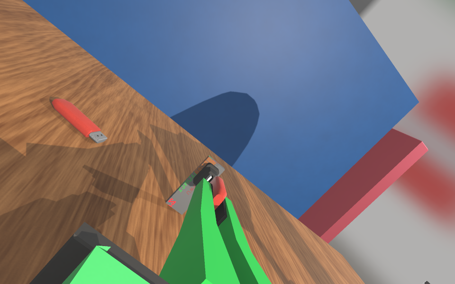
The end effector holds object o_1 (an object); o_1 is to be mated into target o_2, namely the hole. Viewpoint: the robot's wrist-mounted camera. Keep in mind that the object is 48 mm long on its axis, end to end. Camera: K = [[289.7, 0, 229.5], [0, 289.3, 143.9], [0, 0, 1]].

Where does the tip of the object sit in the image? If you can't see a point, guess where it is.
[212, 184]

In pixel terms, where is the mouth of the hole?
[206, 182]

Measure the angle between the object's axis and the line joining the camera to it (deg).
14

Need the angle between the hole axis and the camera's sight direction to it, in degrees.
24

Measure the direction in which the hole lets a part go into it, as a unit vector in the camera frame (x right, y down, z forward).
[-0.11, -0.28, 0.95]

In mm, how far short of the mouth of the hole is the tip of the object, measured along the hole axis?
8.4 mm

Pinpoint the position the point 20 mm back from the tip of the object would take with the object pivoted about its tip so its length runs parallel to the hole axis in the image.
[213, 195]

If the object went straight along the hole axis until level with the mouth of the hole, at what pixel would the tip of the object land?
[211, 179]

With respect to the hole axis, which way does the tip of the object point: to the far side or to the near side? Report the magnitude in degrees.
10° to the far side

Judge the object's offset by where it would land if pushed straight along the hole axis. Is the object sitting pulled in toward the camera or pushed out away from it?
Pulled in toward the camera, 1.5 mm.

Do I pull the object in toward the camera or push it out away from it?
Push it out away from the camera, 1.5 mm.

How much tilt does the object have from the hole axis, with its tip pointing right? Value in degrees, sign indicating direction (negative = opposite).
0

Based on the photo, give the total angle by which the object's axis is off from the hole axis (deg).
10
